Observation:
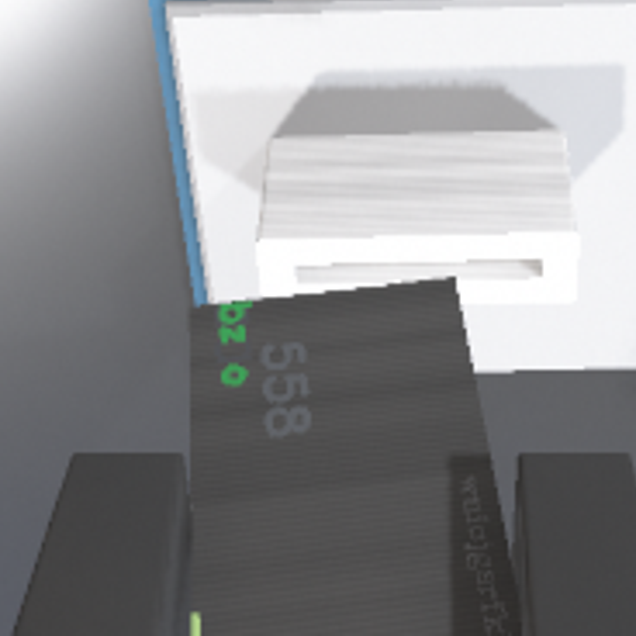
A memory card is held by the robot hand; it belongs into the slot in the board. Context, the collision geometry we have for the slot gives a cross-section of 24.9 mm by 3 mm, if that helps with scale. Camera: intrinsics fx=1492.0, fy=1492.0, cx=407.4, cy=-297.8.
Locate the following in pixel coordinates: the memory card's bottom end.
(323, 297)
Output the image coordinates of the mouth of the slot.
(418, 271)
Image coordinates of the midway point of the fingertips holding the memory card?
(352, 523)
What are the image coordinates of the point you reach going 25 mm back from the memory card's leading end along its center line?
(352, 573)
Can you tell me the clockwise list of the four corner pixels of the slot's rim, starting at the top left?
(293, 264), (542, 258), (542, 278), (295, 285)
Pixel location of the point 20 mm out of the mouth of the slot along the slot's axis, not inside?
(419, 456)
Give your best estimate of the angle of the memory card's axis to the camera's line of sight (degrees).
52°
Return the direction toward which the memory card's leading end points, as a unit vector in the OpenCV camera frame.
[-0.13, -0.50, 0.86]
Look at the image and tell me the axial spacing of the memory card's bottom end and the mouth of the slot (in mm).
11.4 mm
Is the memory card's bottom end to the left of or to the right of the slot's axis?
Left
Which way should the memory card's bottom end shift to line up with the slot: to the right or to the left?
Right
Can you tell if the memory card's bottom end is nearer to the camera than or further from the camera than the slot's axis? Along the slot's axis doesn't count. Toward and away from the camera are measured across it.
Nearer
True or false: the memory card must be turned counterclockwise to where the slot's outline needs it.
True
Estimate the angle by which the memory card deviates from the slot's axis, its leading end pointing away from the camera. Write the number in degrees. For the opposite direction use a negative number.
-1
